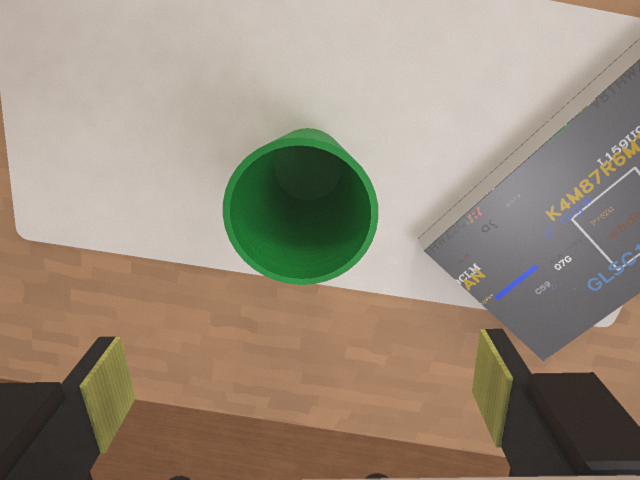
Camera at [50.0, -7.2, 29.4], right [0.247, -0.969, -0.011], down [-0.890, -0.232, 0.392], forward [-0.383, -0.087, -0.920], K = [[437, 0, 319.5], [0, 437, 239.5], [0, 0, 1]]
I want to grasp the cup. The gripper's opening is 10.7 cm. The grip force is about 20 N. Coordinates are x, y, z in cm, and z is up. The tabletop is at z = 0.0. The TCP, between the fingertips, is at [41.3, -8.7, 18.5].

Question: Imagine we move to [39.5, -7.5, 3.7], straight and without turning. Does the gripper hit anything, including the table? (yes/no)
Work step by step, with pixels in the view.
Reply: Path of the gripper's tip: [300, 364] to [288, 229]
Height above the table: 18.5 cm to 3.7 cm
After 13.9 cm, the body of the gripper hits the cup at [264, 275].
Answer: yes

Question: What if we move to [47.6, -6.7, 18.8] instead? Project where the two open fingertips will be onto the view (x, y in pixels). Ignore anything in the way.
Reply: [60, 158] and [498, 145]

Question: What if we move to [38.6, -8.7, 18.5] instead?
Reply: [122, 429] and [444, 424]
